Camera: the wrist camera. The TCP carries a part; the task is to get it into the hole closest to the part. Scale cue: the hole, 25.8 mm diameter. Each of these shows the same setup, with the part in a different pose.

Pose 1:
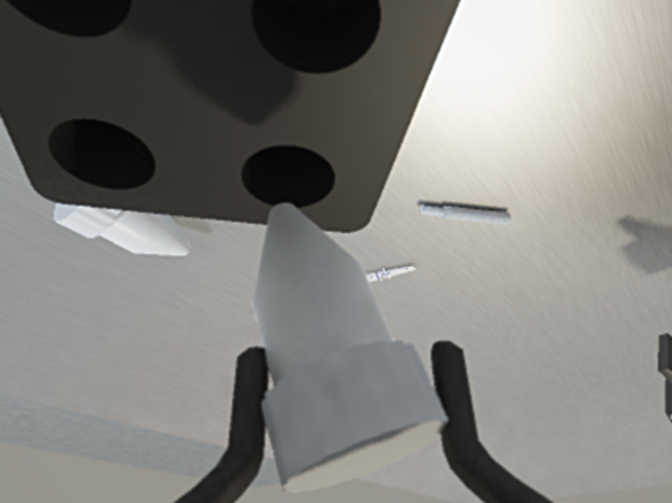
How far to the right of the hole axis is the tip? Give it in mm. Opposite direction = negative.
-1
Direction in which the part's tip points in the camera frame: [-0.33, -0.78, 0.54]

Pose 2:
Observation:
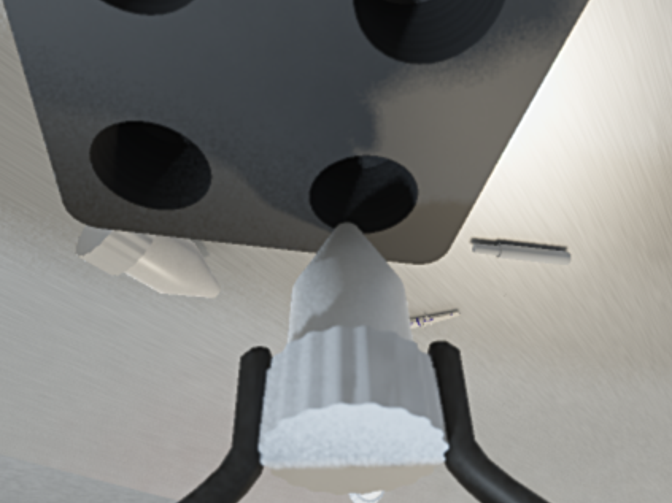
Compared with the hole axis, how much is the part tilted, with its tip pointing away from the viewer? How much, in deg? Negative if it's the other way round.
8
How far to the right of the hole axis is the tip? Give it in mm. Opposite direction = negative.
-4
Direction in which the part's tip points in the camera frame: [-0.01, -0.65, 0.76]

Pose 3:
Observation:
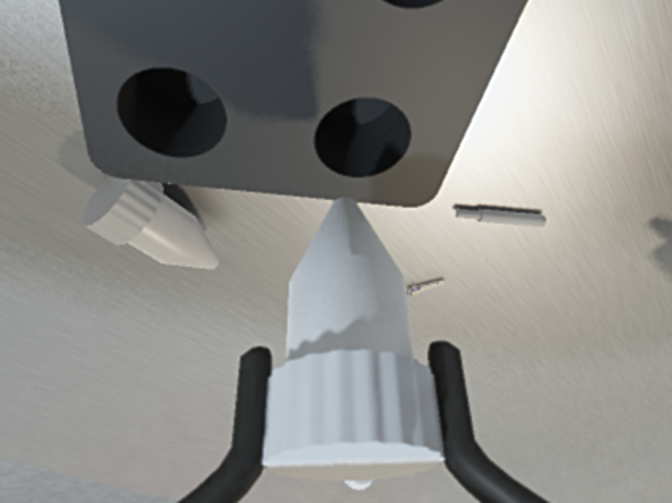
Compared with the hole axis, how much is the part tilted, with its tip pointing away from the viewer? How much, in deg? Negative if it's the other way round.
-7
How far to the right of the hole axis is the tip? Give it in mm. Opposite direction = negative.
-7
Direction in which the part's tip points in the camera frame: [-0.02, -0.81, 0.58]

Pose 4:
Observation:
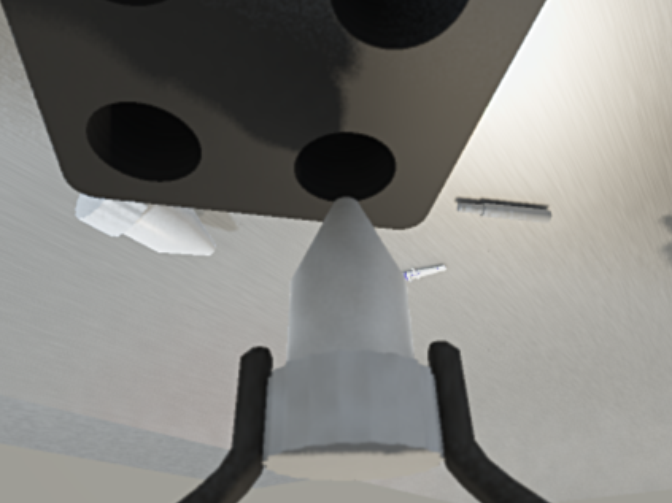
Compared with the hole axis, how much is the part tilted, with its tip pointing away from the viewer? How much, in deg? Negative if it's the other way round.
0
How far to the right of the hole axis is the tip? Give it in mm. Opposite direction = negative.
0
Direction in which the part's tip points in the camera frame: [-0.02, -0.81, 0.58]

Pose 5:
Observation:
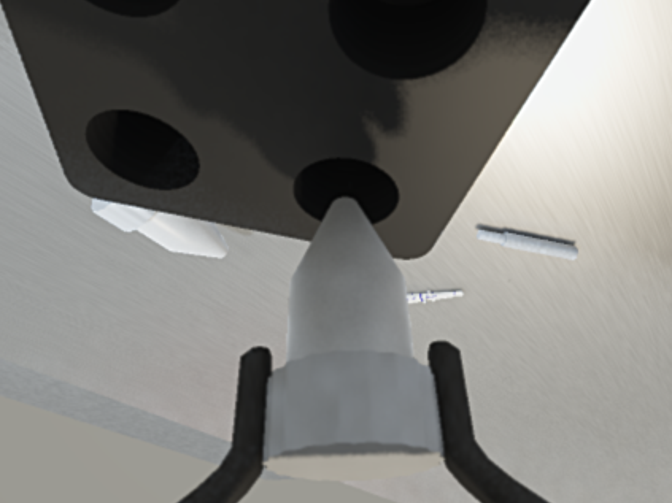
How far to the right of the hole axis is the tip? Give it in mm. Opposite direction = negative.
0
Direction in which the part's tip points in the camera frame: [-0.02, -0.81, 0.58]
